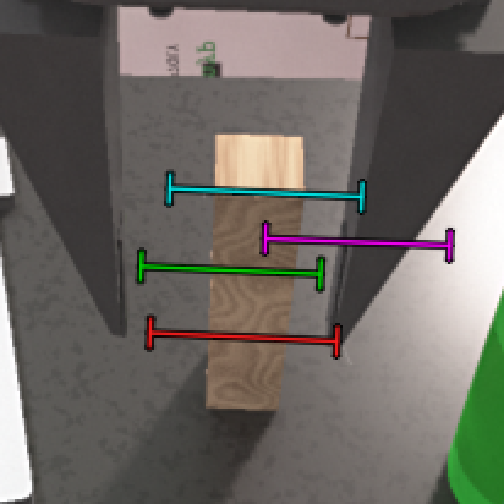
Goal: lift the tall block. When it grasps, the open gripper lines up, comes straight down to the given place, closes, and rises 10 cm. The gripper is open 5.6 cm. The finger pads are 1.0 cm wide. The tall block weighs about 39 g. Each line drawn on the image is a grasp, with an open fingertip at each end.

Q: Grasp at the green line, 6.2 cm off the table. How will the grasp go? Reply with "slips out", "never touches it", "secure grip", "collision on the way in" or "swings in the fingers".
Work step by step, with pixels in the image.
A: Open fingertips: (141, 266) and (320, 274)
Way in: clear.
The fingers overlap it by 4.2 cm from their tips.
Width at the pads: 2.7 cm
Once gripped, the pads press on it head-on.
Weight: about 39 g
Center of mass: (250, 283), 0.3 cm horizontally from the middle of where it's gripped
The pads can hold that.
Answer: secure grip
